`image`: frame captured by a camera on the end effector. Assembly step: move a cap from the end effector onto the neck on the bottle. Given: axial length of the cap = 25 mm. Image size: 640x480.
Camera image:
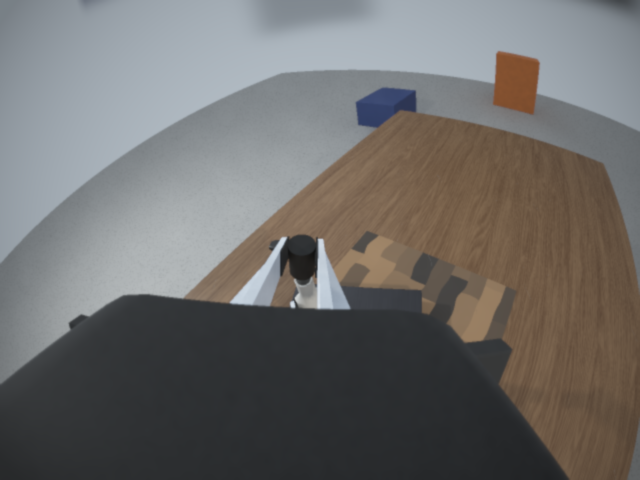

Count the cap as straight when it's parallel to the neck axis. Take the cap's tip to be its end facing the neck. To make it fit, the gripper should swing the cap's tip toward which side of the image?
Right
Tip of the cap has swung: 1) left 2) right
1
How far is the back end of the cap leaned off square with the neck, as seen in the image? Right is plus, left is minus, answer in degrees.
10°
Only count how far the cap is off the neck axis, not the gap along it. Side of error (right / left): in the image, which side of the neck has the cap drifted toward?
Right
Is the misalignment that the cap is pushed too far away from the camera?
No
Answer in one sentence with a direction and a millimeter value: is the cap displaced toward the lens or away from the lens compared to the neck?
It is displaced 2.1 mm toward the lens.
